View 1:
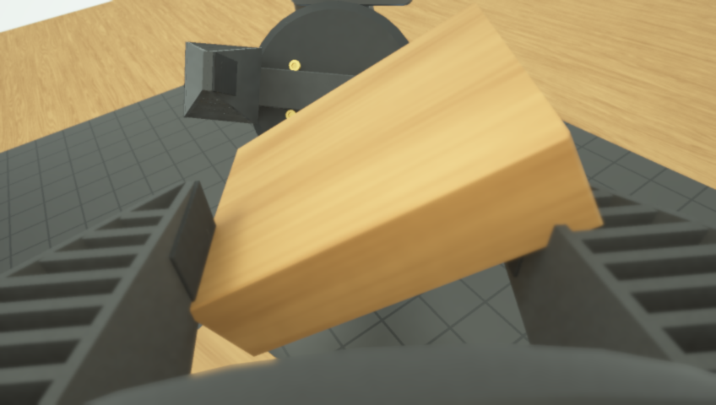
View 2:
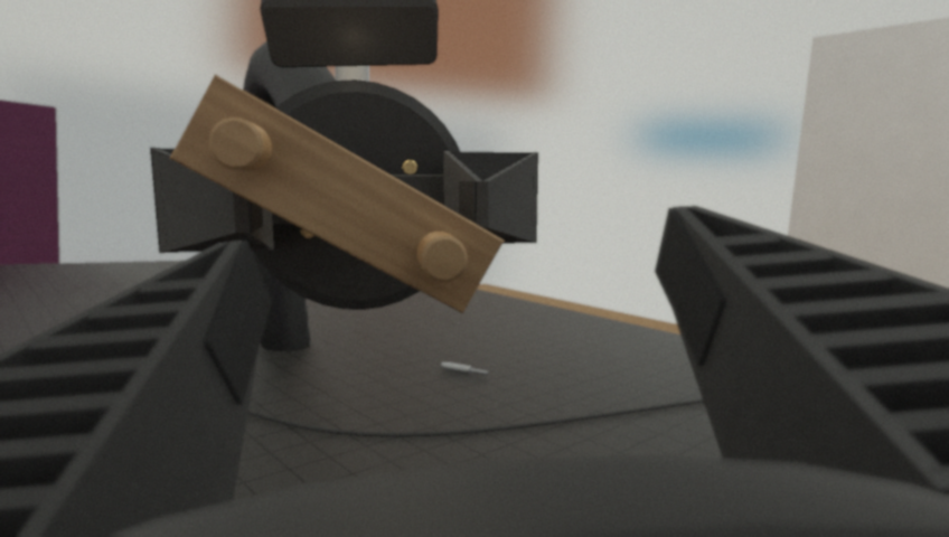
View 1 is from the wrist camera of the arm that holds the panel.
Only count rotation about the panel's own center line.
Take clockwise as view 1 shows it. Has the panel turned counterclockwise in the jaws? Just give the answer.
Yes
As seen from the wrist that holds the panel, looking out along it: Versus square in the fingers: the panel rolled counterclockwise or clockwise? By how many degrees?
30° counterclockwise
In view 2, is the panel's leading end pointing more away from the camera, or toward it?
Toward
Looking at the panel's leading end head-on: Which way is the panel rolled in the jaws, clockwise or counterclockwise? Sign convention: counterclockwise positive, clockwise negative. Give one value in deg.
-30
